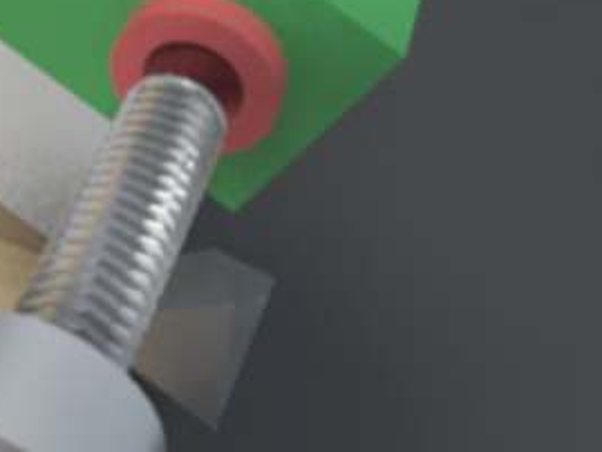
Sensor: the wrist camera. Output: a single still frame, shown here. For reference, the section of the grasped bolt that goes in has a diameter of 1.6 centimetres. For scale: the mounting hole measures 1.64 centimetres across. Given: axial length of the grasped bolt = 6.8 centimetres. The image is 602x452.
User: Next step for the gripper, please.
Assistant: It's lined up and straight, so slide it straight in.
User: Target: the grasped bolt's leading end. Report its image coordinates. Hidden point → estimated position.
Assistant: (177, 114)
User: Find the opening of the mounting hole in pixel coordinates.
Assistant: (192, 84)
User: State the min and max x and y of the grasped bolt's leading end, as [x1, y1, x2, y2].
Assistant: [131, 75, 224, 153]
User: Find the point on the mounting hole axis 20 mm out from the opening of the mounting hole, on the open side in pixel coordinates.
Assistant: (151, 172)
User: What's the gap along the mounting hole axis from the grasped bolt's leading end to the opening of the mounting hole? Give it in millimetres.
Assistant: 7.5 mm
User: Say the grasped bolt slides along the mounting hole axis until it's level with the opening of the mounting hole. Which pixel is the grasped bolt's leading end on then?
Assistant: (191, 83)
